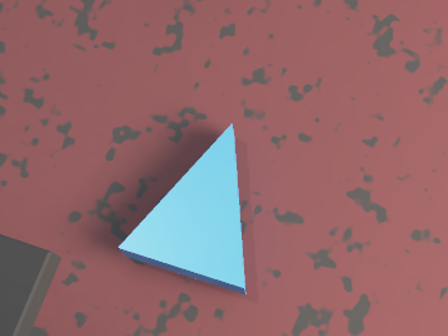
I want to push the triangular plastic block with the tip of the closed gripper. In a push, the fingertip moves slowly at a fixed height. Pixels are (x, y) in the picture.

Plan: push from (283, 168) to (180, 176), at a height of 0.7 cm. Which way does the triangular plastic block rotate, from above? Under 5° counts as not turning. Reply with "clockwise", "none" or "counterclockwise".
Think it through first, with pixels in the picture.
In the picture, it goes mostly left.
The center of mass is at (200, 223).
The push's line passes above the center of mass.
Pushing left, above the center of mass, turns it counterclockwise.
Answer: counterclockwise
